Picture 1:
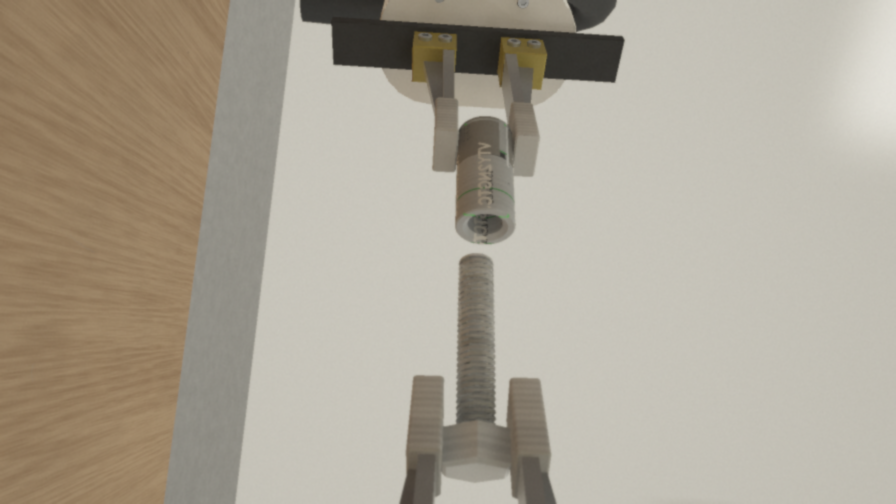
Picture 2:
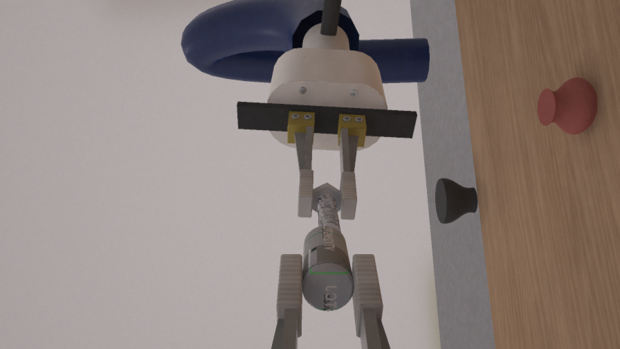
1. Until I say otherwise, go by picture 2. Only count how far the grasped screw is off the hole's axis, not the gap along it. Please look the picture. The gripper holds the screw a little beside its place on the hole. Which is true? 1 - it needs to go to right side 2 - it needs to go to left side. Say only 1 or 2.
2
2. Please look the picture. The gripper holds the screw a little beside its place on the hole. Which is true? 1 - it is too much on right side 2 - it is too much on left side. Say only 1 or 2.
1
